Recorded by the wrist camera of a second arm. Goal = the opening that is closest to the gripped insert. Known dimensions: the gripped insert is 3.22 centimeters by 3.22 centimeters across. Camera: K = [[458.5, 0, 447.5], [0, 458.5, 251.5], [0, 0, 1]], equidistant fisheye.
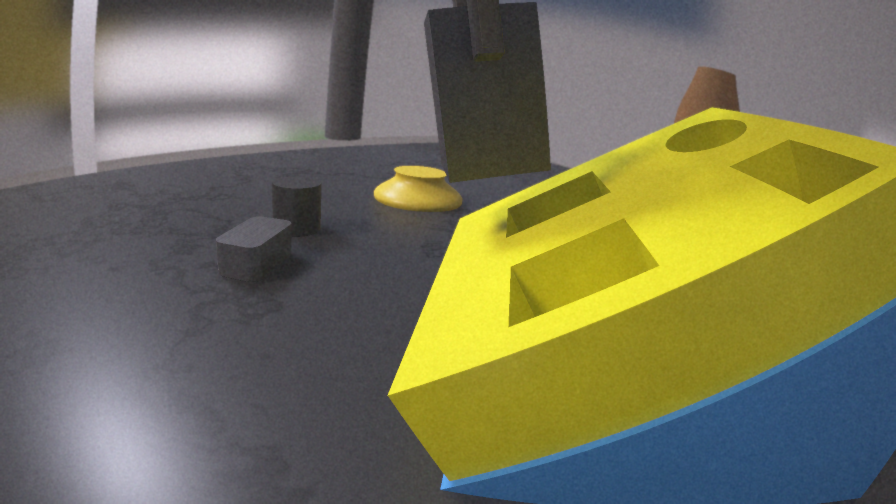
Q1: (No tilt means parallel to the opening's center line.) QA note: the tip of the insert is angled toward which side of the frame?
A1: Left
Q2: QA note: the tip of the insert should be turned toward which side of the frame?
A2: Right
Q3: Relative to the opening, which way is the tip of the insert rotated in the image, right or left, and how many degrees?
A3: Left, 21 degrees
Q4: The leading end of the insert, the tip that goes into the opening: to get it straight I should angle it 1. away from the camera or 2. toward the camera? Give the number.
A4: 2
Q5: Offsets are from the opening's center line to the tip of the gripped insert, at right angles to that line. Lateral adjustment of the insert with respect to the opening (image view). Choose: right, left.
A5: Right
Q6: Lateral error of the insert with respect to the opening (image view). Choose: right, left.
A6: Left
